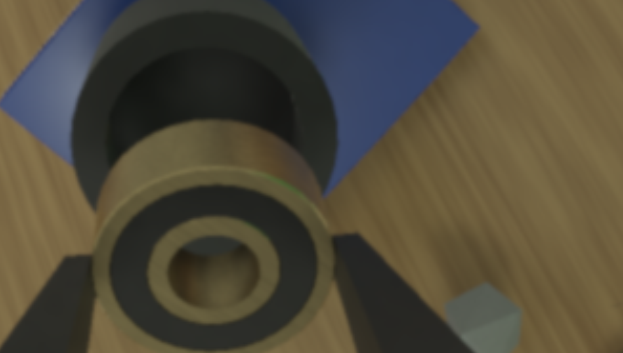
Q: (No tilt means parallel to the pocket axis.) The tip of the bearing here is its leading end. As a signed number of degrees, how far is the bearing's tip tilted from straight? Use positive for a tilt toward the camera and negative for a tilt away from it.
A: +10.2°
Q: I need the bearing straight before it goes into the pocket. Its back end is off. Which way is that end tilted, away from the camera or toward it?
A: Away from the camera.
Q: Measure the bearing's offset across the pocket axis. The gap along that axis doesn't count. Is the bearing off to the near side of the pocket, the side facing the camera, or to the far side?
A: far
